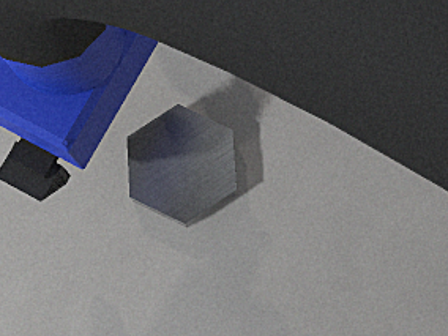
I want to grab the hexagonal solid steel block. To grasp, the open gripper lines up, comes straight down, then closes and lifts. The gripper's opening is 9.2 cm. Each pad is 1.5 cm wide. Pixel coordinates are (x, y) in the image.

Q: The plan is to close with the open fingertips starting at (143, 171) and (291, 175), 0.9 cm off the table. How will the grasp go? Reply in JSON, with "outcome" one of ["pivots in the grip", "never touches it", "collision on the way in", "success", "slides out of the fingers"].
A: {"outcome": "collision on the way in"}
